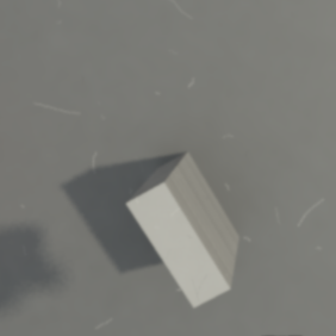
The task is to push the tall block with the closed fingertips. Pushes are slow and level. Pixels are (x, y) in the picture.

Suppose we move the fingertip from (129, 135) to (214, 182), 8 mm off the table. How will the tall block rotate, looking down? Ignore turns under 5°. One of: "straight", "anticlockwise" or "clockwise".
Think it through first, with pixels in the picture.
In the picture, it goes mostly right.
The center of mass is at (190, 222). Projected to the push's height, it's at (197, 206).
The push's line passes above the center of mass.
Pushing right, above the center of mass, turns it clockwise.
Answer: clockwise
